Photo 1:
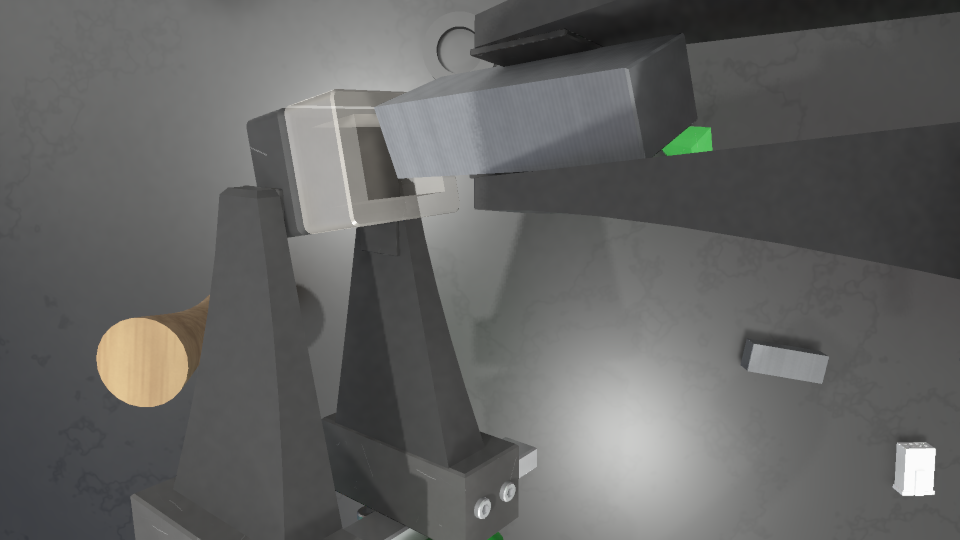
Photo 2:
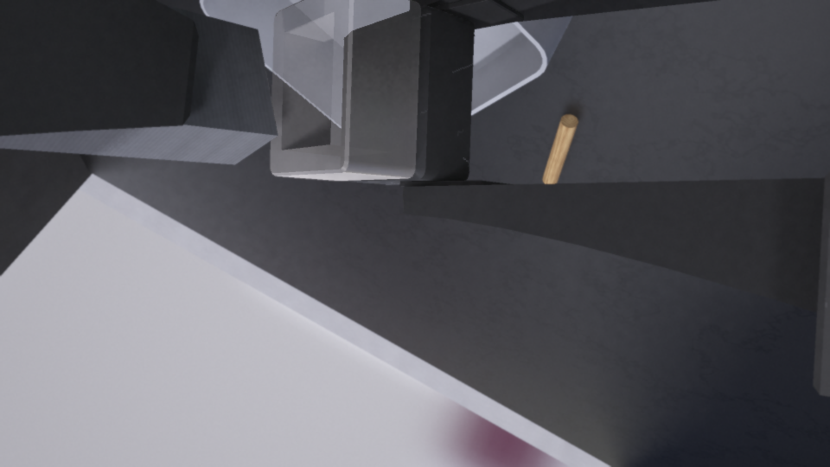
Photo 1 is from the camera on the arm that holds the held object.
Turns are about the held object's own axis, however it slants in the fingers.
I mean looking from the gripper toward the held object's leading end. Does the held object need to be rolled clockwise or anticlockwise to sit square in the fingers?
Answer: clockwise
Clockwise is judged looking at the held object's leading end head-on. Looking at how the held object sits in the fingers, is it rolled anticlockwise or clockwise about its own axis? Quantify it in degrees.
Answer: 26.4° clockwise
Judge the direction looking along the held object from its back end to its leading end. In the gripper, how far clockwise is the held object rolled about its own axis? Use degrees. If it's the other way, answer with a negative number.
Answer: -26.4
